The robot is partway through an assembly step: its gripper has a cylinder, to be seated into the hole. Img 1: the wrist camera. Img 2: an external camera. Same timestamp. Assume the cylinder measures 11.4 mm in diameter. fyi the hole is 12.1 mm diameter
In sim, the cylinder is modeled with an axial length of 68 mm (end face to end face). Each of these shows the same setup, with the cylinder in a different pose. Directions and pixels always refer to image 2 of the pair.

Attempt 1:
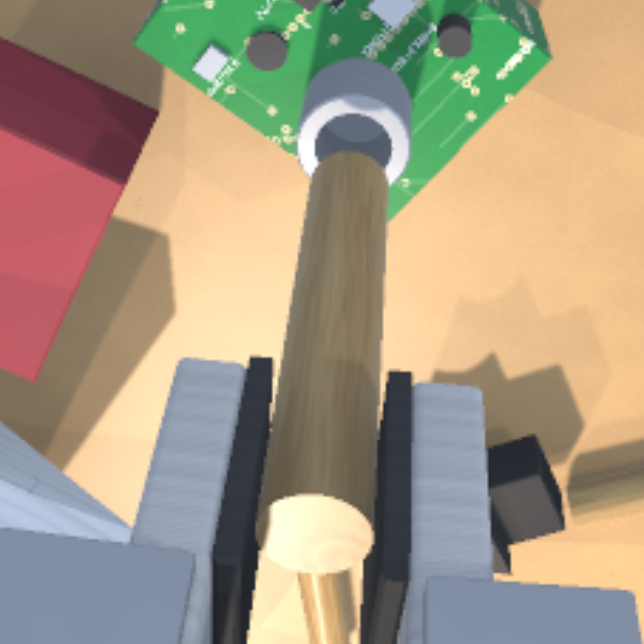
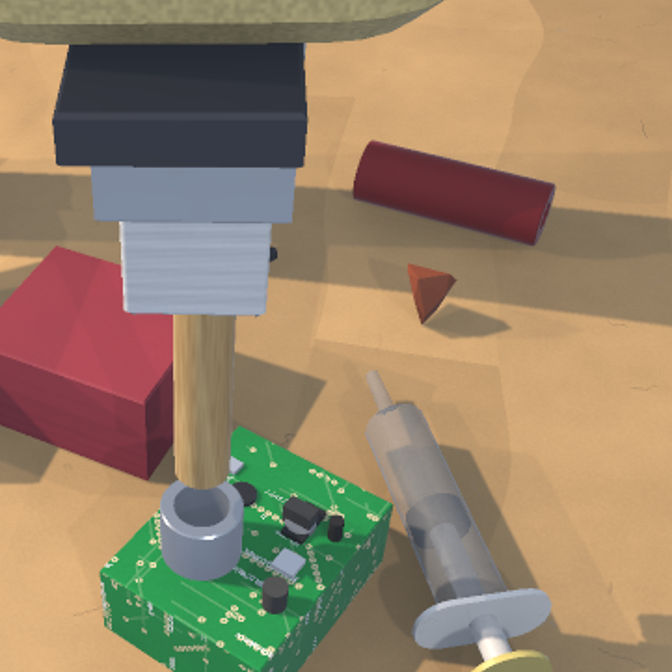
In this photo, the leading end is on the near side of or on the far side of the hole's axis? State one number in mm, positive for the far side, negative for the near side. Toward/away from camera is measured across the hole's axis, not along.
0

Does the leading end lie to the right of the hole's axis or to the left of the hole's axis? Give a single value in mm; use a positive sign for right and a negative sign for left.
0

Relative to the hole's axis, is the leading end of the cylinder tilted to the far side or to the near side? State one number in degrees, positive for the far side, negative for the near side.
0

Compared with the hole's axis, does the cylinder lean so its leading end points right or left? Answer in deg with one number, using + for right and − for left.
0

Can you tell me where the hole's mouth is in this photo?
(201, 505)

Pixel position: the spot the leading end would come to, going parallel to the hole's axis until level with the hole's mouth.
(201, 505)

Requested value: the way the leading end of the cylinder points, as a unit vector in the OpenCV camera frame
[0.06, 0.70, 0.71]

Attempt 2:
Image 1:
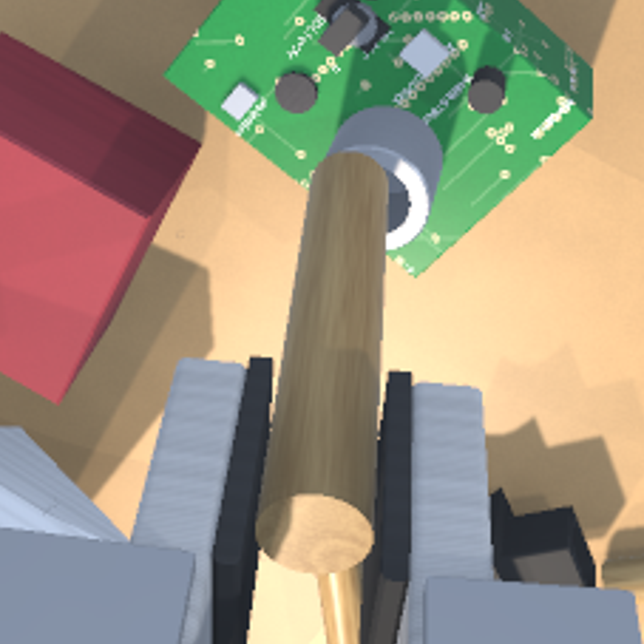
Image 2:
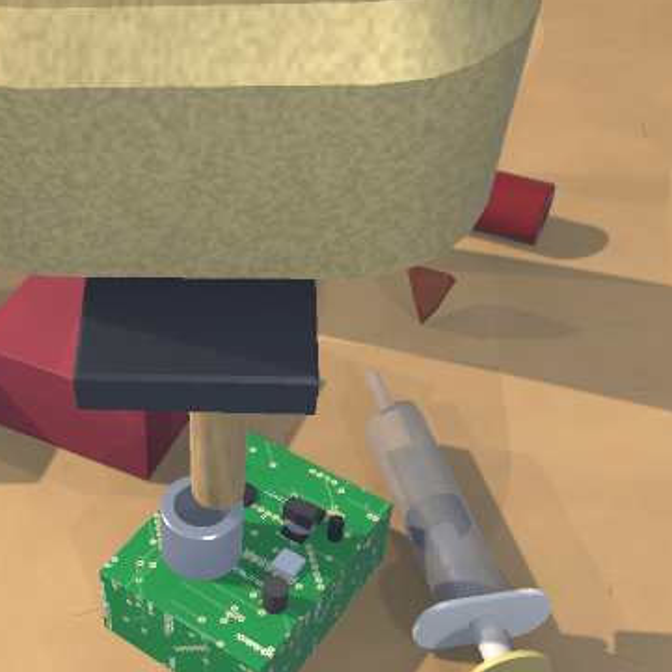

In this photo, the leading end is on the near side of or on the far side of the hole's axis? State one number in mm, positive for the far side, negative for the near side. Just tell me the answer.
3

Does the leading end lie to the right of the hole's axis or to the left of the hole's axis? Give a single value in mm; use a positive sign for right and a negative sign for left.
3

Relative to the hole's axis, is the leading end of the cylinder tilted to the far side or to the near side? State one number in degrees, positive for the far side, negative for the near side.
9

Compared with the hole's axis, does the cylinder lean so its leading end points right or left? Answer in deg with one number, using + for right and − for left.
1

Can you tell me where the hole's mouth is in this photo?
(201, 505)

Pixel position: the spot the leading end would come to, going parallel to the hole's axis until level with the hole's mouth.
(217, 494)

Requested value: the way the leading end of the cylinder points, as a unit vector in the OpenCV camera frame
[0.08, 0.59, 0.81]
